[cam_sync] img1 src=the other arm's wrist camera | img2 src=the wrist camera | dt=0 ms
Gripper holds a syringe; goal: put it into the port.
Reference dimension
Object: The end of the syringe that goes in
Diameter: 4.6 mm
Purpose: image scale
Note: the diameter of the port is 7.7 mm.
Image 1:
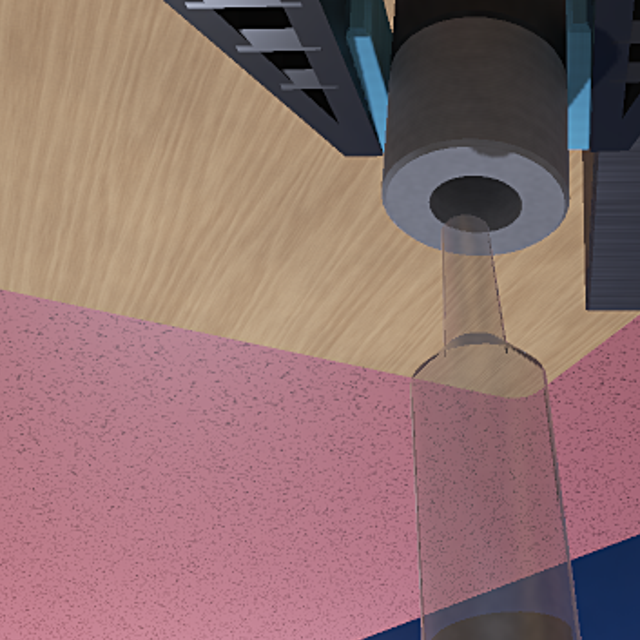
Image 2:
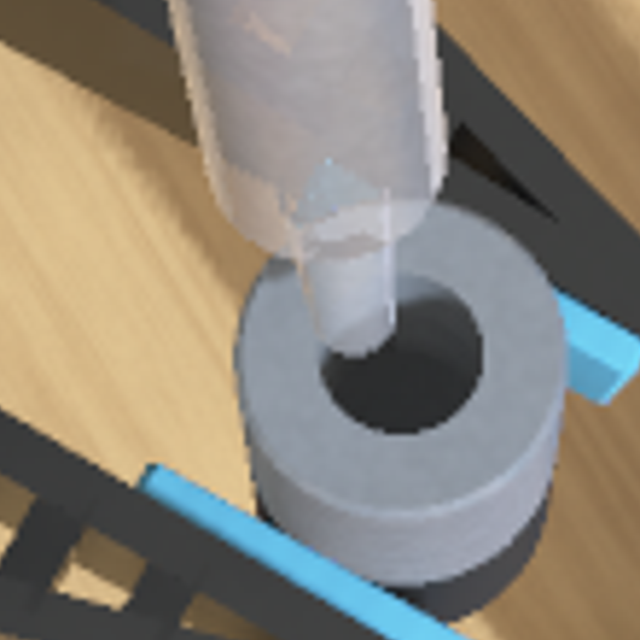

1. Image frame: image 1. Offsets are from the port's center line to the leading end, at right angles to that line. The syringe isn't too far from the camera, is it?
No, it isn't.

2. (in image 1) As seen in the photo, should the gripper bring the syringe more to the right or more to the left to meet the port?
It should bring it more to the right.

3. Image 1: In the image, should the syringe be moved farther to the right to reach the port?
Yes

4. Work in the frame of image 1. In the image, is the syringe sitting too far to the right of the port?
No

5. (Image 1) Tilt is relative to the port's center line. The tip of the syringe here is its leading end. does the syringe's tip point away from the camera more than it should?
yes

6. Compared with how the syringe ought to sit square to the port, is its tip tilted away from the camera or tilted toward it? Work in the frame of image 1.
Away from the camera

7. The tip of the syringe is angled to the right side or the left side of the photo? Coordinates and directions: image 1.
It is angled to the left side.

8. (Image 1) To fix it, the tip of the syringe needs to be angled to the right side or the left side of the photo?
It needs to be angled to the right side.
